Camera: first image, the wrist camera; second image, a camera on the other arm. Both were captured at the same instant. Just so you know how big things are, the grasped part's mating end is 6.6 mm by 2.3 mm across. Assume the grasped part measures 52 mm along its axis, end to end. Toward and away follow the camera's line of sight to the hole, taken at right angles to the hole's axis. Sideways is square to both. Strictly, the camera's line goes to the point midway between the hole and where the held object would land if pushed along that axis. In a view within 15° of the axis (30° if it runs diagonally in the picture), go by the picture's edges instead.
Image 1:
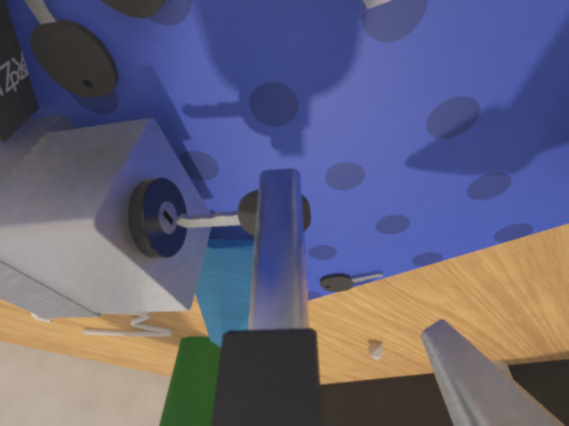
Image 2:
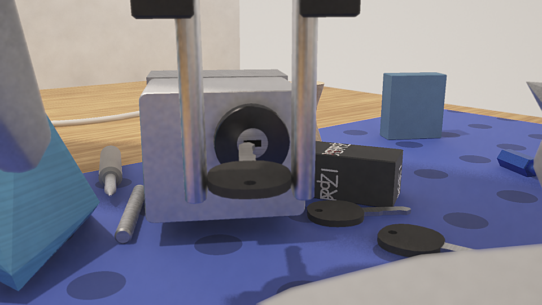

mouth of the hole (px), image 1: (168, 217)
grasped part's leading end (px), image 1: (177, 221)
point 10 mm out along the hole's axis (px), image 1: (192, 215)
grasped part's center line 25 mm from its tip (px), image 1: (240, 217)
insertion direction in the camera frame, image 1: [-0.98, 0.08, 0.17]
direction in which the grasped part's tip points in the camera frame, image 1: [-1.00, 0.06, 0.07]
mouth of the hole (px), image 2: (252, 143)
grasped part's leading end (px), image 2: (247, 145)
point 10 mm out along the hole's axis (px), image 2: (255, 149)
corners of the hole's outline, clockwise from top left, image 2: (243, 140), (261, 139), (261, 146), (243, 147)
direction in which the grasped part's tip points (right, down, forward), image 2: [-0.06, -0.29, 0.96]
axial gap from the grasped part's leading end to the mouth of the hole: 2.7 mm
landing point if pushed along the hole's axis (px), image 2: (246, 143)
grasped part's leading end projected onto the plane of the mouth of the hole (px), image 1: (171, 221)

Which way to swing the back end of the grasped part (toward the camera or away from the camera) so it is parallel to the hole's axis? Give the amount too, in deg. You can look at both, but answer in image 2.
0°

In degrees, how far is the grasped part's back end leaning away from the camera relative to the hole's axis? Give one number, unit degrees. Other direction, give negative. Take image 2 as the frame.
0

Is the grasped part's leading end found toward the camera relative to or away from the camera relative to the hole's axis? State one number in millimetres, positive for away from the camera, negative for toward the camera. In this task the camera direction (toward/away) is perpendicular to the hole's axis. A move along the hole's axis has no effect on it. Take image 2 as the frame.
-1.1

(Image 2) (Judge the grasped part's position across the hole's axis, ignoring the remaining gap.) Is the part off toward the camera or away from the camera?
toward the camera
